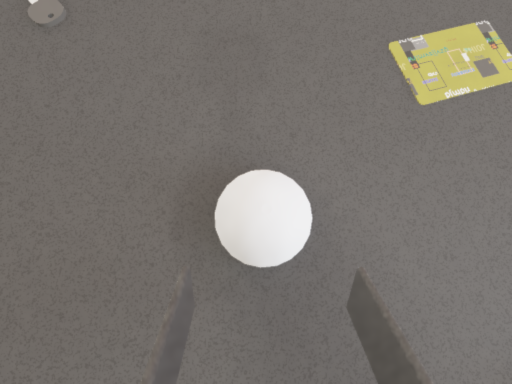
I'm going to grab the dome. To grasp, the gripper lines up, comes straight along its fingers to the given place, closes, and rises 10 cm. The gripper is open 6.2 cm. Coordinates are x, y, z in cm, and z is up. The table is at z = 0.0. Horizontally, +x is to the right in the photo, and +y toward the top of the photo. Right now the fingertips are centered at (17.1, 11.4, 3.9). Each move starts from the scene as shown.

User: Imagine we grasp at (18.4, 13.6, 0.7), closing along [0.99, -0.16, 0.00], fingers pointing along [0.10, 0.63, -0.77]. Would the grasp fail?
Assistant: Yes

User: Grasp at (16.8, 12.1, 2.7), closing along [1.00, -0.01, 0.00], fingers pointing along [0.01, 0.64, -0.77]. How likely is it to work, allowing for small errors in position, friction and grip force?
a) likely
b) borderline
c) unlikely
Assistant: c

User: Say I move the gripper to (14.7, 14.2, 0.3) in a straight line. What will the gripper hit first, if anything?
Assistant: The dome

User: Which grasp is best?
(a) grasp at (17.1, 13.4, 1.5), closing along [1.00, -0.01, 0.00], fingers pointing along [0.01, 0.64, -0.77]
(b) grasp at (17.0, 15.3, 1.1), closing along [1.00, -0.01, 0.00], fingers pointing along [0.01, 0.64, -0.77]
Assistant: (b)

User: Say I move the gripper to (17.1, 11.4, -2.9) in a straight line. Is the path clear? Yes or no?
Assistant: No

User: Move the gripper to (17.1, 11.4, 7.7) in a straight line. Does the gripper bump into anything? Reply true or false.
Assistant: false

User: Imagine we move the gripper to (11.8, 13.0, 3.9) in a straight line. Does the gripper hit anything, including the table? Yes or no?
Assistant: No
